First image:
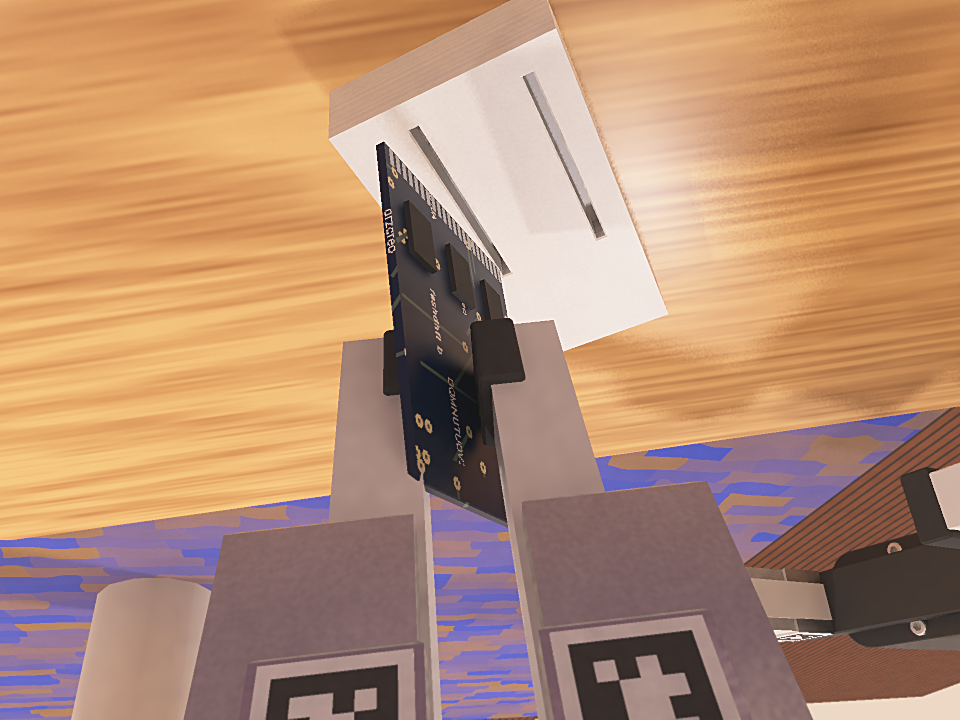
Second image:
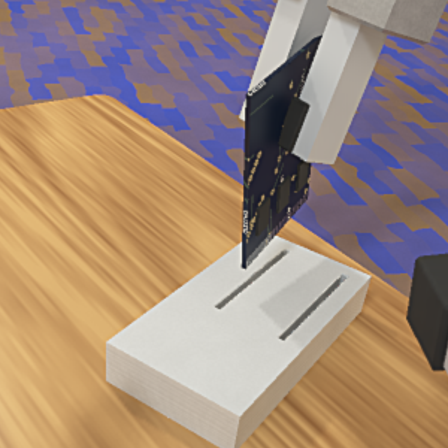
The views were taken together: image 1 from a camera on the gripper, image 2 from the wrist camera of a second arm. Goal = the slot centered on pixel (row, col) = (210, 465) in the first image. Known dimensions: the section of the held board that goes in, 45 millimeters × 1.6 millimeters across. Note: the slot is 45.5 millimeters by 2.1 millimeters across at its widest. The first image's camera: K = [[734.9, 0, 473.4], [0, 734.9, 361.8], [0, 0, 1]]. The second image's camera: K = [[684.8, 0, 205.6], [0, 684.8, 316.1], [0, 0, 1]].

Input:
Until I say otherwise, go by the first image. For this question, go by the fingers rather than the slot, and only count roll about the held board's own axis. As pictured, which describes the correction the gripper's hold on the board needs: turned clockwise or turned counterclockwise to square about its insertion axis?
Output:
It needs to be turned clockwise.

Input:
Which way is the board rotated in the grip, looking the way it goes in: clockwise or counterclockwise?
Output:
counterclockwise

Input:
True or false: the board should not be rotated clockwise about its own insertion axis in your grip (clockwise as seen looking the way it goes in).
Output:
False

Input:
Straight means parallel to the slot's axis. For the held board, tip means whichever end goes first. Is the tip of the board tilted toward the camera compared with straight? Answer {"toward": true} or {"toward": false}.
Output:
{"toward": true}

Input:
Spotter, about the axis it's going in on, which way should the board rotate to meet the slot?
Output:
Clockwise

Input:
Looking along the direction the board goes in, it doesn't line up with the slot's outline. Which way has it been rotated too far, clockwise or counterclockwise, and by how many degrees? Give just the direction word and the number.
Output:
counterclockwise 3

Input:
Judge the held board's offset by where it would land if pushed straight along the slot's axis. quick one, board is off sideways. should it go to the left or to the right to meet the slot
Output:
to the right

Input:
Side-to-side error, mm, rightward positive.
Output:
-4.1 mm

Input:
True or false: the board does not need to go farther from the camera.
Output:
False
